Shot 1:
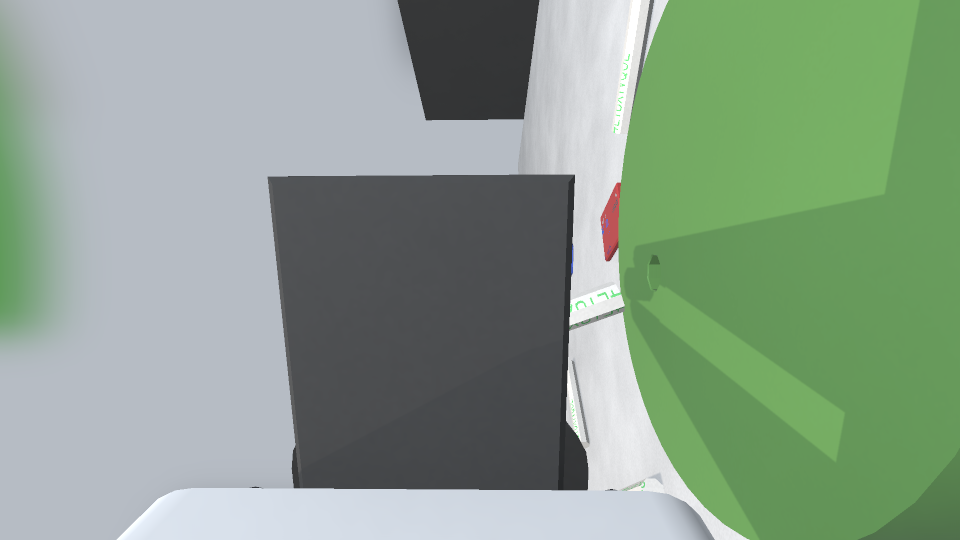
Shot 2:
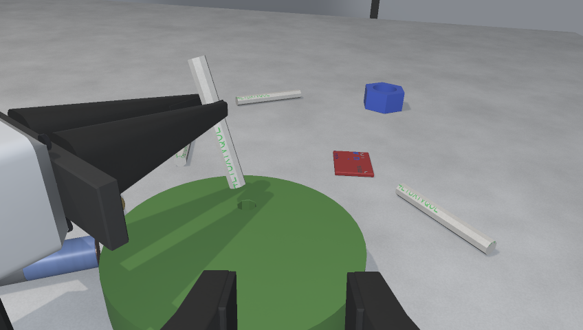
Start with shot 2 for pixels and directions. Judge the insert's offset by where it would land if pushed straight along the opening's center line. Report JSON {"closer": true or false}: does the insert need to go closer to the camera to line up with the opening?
{"closer": true}

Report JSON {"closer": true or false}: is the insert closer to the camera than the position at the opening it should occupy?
{"closer": false}

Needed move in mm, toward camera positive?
5 mm

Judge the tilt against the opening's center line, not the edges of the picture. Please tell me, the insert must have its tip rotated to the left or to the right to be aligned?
To the left.

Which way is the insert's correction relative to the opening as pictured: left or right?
Right

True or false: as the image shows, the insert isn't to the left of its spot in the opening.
False

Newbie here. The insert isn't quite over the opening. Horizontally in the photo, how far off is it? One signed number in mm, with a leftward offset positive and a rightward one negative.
+4 mm

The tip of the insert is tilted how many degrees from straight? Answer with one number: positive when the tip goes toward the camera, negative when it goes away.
+12°

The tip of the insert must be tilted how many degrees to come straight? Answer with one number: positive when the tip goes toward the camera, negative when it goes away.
-12°

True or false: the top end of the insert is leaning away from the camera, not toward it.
True
